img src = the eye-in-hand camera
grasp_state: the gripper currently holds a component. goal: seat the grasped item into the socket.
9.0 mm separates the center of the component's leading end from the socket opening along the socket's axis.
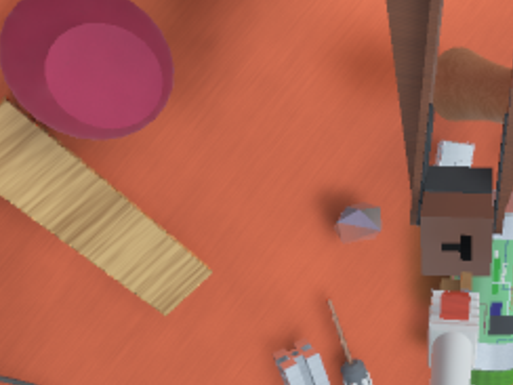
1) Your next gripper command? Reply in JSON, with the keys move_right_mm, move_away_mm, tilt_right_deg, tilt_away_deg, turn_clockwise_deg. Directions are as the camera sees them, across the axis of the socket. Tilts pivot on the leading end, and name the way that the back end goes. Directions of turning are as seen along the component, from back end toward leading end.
{"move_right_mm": -0.4, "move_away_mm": -4.7, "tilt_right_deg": 0, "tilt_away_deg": 0, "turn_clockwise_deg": -3}
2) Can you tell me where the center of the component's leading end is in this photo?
(456, 282)
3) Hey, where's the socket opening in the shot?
(456, 247)
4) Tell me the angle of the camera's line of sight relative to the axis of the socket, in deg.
35 degrees
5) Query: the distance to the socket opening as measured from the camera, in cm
17.0 cm
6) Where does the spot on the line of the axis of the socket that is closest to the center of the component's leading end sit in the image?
(455, 268)
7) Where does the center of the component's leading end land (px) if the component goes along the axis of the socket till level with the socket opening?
(457, 261)
